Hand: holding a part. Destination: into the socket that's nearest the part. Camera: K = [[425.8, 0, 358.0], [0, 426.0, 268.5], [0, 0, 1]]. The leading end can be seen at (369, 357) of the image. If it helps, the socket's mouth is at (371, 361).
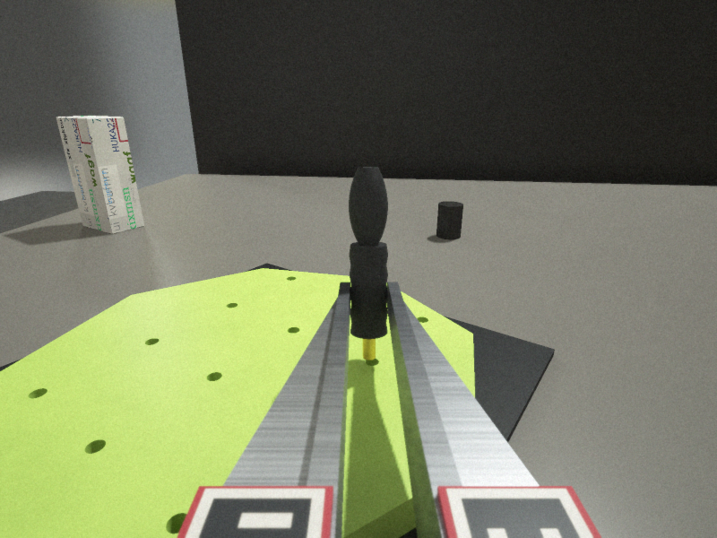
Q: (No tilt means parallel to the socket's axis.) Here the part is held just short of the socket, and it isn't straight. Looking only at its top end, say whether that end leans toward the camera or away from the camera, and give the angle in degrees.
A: Away from the camera, 8°
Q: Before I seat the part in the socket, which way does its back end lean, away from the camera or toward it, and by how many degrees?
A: Away from the camera, by 8 degrees.
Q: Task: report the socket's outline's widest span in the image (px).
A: 14 px
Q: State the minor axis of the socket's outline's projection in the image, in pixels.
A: 8 px
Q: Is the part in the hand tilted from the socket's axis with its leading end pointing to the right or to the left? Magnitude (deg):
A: Right, 1°
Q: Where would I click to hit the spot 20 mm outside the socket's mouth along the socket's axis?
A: (372, 310)
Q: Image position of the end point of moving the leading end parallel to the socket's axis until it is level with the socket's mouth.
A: (369, 363)
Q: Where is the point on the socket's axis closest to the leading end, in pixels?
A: (372, 355)
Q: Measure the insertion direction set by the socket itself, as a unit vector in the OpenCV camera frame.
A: [0.00, 0.93, 0.37]
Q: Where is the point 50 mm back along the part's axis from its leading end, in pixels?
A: (368, 211)
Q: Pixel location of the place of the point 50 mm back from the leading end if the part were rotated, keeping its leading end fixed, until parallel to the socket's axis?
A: (370, 216)
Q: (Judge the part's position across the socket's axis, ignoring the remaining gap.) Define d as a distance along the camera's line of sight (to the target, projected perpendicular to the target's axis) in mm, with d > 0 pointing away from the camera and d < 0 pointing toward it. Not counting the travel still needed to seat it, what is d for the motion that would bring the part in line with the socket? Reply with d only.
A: 1
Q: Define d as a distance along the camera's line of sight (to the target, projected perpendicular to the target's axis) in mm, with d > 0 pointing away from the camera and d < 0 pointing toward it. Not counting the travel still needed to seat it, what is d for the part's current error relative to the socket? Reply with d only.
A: -1
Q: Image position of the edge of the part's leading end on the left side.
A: (362, 357)
